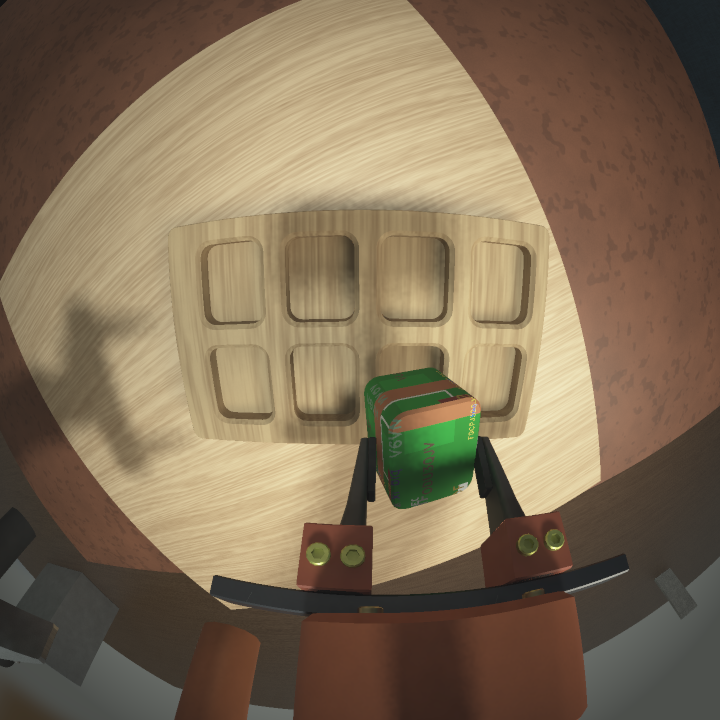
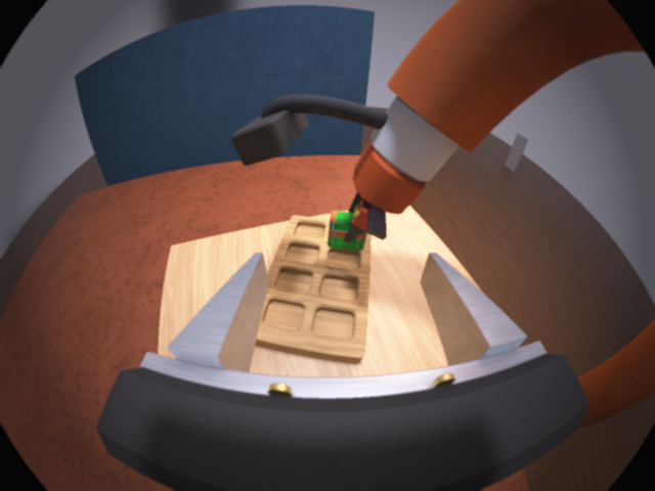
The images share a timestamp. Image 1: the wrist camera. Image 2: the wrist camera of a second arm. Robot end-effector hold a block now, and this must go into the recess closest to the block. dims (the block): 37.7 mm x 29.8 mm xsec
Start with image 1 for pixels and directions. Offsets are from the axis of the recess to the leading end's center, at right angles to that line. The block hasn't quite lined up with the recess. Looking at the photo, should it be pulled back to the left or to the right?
It should be pulled back to the right.

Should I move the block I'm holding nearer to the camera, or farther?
I should move it farther.

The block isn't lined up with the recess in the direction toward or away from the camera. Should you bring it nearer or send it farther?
Farther

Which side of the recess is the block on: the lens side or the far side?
the lens side

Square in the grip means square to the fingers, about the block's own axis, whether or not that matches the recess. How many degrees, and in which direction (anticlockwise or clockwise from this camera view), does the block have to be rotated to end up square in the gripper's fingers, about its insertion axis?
4°, clockwise

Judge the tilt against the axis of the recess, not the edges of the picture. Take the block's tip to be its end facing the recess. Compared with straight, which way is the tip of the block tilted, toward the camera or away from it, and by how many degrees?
Toward the camera, 6°

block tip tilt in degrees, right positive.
-13

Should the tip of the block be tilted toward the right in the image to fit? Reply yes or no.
yes

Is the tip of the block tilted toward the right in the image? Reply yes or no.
no

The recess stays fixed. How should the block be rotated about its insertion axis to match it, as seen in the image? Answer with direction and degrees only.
clockwise 5 degrees
